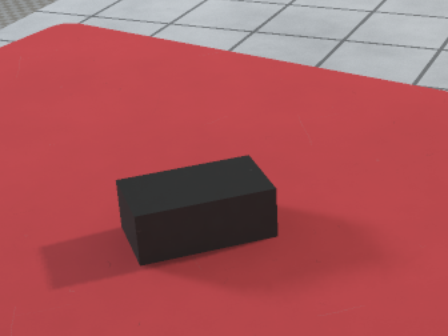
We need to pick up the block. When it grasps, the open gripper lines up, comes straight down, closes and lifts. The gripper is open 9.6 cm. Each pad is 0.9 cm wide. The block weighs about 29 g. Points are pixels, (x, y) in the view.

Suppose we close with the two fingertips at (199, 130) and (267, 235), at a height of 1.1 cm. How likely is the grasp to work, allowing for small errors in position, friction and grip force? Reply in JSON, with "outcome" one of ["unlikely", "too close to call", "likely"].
{"outcome": "likely"}
